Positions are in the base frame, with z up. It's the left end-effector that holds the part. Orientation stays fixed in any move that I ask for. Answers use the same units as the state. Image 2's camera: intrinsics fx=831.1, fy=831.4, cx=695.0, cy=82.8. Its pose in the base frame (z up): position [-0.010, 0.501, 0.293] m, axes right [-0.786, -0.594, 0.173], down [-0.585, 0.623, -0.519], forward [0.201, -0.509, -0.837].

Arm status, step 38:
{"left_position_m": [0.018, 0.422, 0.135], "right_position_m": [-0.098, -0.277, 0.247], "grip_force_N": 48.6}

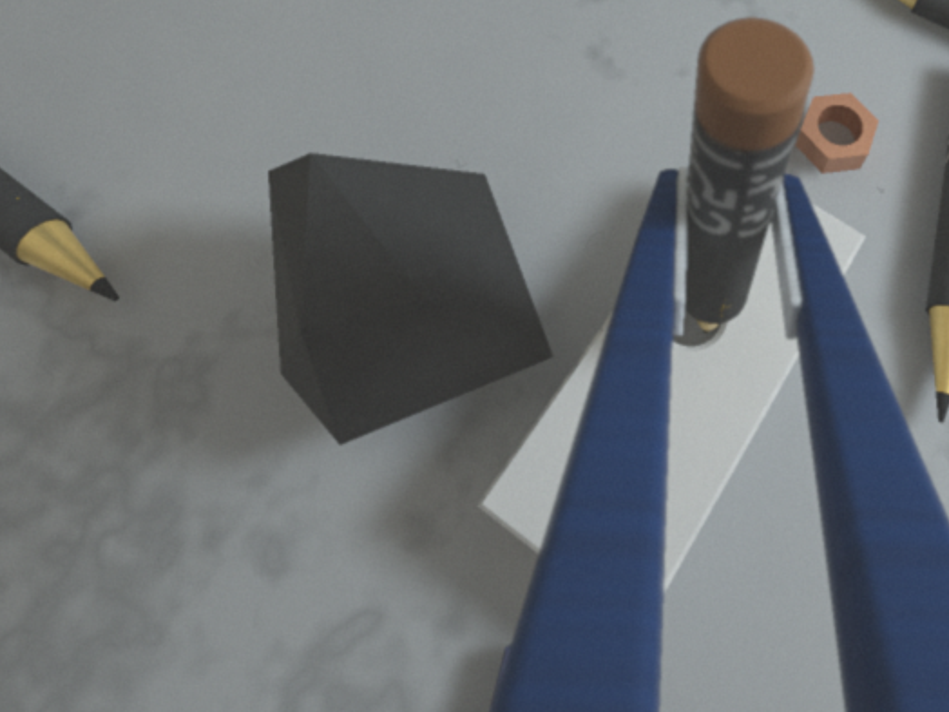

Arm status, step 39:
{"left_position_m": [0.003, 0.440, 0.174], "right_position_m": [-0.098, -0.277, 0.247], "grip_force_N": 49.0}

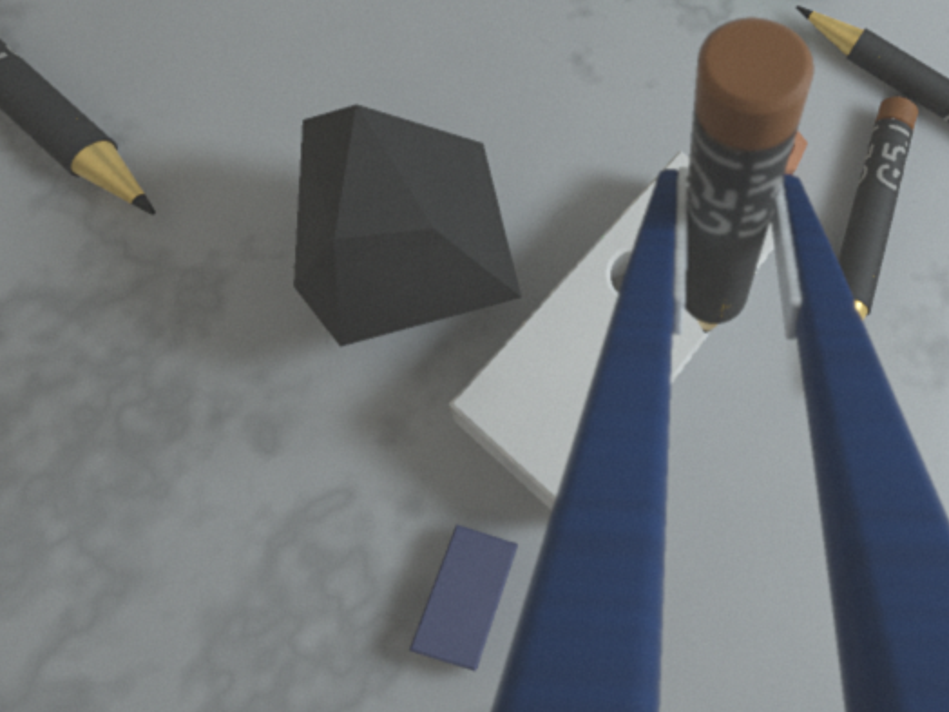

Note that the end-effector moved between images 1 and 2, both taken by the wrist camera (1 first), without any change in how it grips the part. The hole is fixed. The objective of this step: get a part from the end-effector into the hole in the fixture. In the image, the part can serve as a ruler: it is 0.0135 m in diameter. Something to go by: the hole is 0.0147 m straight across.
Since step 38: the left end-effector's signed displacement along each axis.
[-0.015, 0.018, 0.039]
